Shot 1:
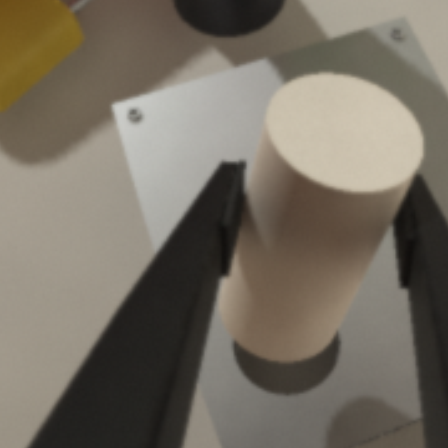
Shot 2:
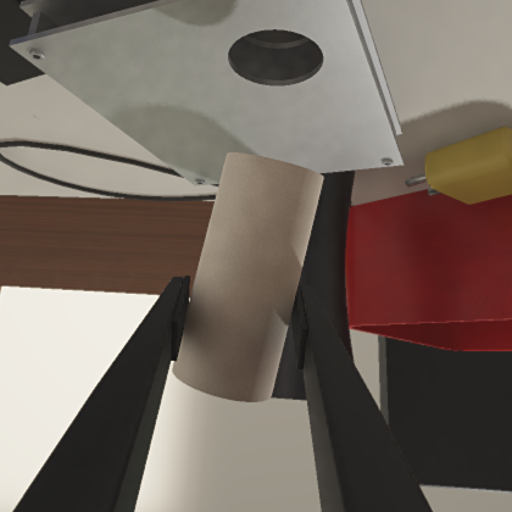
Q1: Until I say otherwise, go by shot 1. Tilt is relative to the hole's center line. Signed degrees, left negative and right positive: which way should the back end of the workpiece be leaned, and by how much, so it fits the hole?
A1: -11°
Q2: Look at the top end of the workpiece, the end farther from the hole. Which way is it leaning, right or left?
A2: Right
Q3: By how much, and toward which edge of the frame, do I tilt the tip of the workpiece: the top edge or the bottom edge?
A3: 16° toward the top edge
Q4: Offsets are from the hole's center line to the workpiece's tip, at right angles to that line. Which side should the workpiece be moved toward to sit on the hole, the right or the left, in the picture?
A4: right
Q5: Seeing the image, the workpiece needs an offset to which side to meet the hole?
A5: The right
